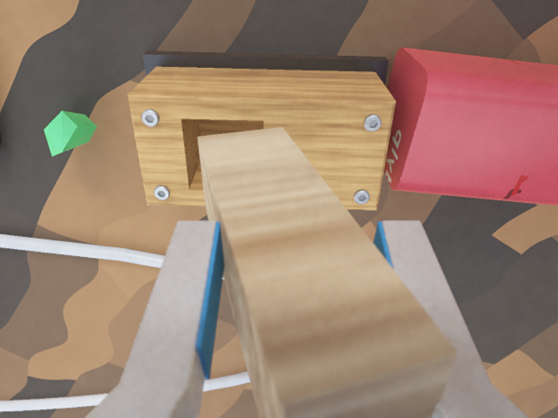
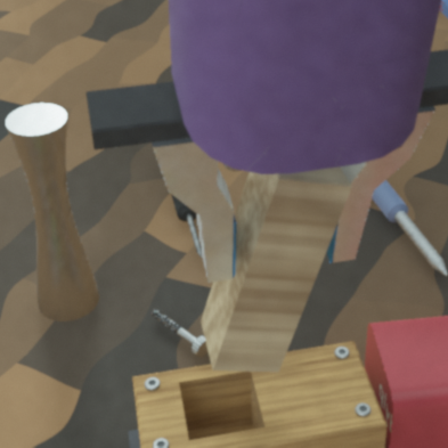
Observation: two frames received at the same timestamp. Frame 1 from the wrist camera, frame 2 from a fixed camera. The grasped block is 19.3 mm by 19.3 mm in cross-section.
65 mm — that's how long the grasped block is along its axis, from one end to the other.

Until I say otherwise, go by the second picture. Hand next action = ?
Swing the grasped block's rear end 16.5 degrees left and 2.6 degrees to the near side, pivoting on its tip. Shift the grasped block 6 mm left and 6 mm to the near side. Then slide it straight in.
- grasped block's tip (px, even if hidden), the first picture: x=242, y=169
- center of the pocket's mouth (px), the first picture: x=224, y=157
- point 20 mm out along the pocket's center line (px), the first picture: x=214, y=194
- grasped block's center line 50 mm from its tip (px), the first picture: x=317, y=330
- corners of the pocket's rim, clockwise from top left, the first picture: x=181, y=118, x=263, y=120, x=263, y=191, x=189, y=190
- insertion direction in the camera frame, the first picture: [0.00, -0.54, 0.84]
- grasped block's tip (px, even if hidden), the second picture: x=238, y=347
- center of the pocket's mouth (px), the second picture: x=220, y=404
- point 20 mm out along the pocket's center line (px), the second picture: x=218, y=355
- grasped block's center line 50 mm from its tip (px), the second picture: x=289, y=207
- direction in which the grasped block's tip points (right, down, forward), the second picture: [-0.28, 0.82, 0.50]
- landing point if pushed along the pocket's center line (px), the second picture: x=240, y=387
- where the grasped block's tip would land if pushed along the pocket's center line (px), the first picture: x=248, y=140
